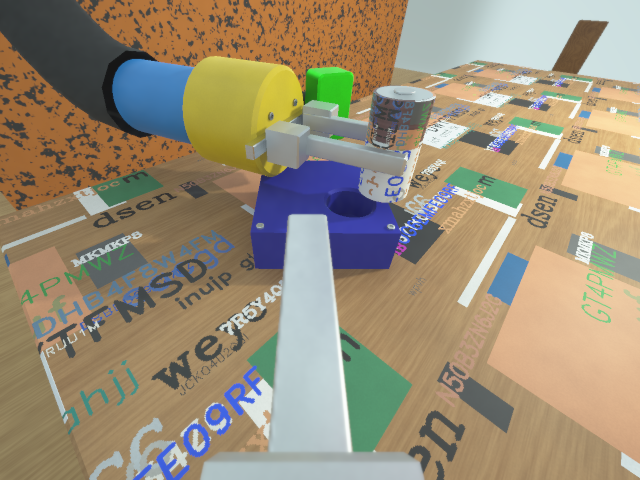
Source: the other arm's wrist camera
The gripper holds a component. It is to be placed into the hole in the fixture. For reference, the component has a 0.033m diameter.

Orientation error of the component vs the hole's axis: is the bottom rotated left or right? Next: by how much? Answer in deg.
2° right
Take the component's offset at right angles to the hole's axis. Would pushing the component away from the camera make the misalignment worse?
Yes
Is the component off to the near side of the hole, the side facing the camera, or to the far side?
far
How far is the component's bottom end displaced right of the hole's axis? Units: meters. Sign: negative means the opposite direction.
0.0201
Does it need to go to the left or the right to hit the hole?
left
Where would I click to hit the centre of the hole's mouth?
(350, 201)
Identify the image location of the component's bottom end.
(382, 189)
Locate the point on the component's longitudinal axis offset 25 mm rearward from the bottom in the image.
(390, 155)
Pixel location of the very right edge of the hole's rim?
(373, 205)
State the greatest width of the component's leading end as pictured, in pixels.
49
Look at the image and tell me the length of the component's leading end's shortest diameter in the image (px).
24
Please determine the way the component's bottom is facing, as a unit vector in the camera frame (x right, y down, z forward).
[-0.01, 0.75, 0.66]
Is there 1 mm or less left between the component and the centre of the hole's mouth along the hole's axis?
no
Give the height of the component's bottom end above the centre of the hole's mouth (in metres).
0.0102
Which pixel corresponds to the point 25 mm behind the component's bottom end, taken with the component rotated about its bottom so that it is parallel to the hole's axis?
(391, 155)
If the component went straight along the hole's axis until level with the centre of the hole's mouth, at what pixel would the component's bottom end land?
(379, 201)
